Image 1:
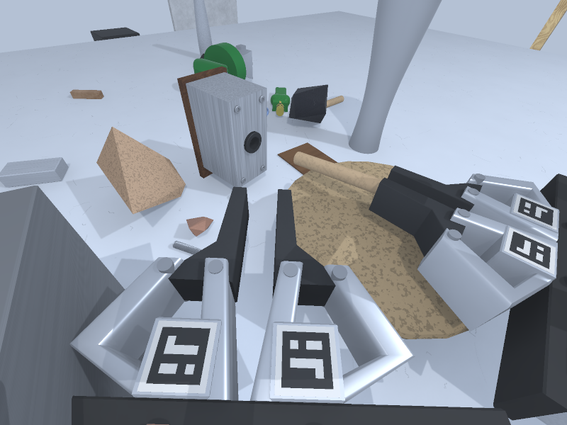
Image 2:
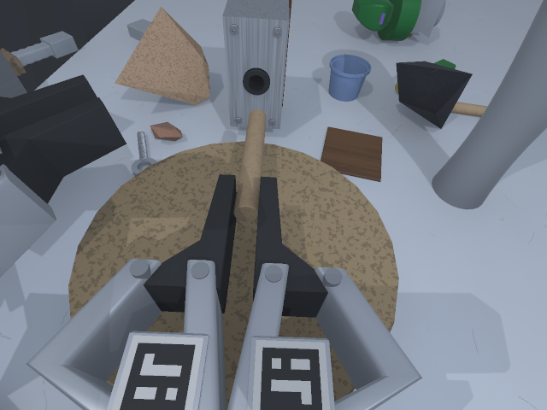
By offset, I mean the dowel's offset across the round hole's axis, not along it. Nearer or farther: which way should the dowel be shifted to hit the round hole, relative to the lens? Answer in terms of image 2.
Farther
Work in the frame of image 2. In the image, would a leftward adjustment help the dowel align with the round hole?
Yes
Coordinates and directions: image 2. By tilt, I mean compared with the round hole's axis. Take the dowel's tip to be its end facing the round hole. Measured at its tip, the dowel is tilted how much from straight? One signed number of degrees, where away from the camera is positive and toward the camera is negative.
+7°
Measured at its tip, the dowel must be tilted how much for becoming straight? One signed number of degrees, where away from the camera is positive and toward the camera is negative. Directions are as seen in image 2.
-7°
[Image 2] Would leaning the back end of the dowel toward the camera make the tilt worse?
Yes
